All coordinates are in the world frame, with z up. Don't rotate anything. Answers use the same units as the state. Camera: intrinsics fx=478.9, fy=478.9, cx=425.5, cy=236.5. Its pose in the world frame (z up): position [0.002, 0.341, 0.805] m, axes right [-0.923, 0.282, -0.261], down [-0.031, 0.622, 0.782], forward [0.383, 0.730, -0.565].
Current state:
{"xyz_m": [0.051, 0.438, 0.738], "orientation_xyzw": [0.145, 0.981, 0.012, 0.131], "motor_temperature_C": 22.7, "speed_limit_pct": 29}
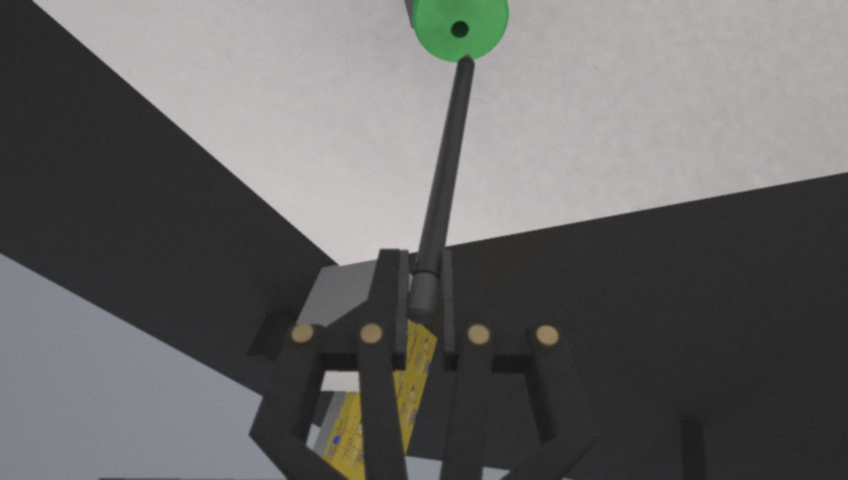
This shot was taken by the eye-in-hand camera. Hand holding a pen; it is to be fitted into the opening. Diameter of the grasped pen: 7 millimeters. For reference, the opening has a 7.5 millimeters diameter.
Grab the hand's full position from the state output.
[0.051, 0.438, 0.738]
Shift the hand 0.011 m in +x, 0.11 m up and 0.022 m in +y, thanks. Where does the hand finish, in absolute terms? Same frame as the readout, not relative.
[0.062, 0.460, 0.848]
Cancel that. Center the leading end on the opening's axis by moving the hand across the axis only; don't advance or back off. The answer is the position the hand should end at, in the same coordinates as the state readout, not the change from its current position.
[0.053, 0.437, 0.739]
